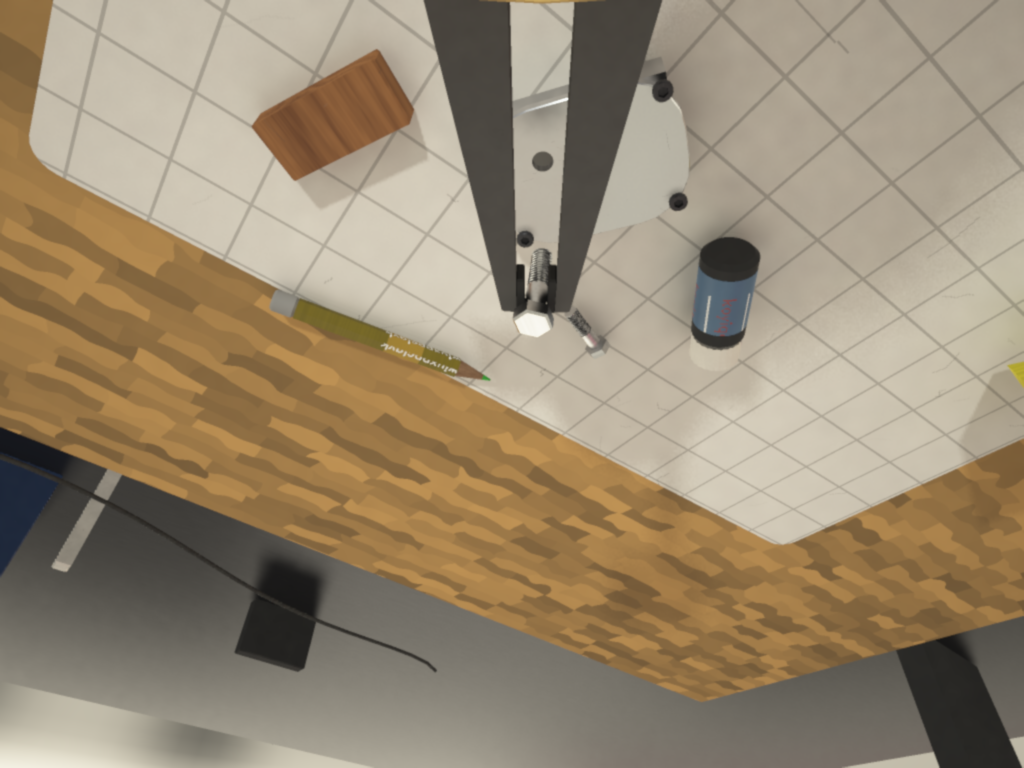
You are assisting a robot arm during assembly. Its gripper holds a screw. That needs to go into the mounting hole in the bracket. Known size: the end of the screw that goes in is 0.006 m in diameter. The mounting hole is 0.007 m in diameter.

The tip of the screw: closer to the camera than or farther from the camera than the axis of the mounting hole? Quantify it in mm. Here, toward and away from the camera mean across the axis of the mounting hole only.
5 mm farther

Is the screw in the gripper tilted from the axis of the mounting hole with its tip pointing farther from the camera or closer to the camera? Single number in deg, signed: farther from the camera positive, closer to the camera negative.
-8

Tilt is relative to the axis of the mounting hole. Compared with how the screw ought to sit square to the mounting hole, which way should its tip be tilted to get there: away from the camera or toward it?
Away from the camera

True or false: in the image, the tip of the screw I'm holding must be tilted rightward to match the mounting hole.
False

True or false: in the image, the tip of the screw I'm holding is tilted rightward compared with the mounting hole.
True
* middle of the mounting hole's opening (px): (542, 161)
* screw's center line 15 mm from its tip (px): (536, 293)
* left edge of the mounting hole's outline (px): (532, 161)
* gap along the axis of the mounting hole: 45 mm
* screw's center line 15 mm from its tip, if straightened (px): (541, 288)
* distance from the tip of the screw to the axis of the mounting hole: 5 mm
